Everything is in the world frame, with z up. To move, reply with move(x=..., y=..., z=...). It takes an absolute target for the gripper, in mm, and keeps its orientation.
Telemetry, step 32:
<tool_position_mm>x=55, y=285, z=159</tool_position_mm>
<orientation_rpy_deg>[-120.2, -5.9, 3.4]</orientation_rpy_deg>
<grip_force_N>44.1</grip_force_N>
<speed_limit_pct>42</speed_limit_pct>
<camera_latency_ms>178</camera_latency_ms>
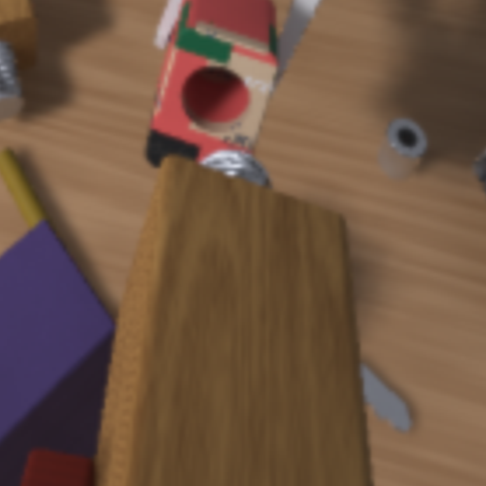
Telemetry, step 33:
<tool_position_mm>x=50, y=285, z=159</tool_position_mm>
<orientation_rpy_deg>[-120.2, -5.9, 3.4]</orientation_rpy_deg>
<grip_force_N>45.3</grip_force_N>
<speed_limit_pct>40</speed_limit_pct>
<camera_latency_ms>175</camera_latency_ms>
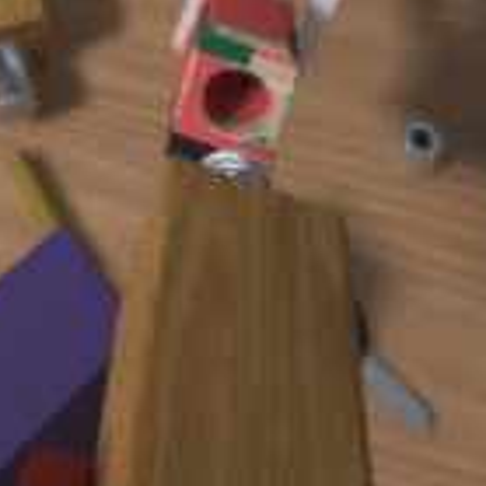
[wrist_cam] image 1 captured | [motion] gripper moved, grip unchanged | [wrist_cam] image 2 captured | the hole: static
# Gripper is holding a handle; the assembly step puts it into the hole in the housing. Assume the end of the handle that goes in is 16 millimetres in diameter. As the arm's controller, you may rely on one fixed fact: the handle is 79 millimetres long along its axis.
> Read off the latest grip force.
45.3 N
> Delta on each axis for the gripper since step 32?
x=-5, y=0, z=0
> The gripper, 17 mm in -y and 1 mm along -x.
move(x=49, y=268, z=159)
